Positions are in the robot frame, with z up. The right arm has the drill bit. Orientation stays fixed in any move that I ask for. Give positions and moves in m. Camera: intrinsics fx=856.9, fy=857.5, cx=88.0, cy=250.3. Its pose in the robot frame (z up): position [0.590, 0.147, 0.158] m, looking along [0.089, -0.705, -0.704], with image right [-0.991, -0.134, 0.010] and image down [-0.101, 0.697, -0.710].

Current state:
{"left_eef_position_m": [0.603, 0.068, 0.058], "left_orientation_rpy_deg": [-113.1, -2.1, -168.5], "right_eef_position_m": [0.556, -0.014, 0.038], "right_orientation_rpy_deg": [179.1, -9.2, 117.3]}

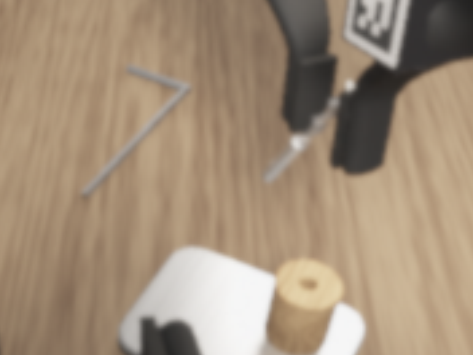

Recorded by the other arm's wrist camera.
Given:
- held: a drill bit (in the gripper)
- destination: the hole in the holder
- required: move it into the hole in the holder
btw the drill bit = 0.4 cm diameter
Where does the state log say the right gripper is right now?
[0.556, -0.014, 0.038]
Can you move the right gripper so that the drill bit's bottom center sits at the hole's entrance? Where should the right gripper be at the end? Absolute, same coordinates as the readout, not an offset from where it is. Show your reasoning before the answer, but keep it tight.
Now at [0.556, -0.014, 0.038]
Move by [-0.015, 0.014, -0.024]
x: 0.556 - 0.015 = 0.541
y: -0.014 + 0.014 = 0.000
z: 0.038 - 0.024 = 0.014
=> [0.541, 0.000, 0.014]
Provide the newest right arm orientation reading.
[179.1, -9.2, 117.3]
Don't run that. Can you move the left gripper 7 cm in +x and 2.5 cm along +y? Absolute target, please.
[0.673, 0.093, 0.058]
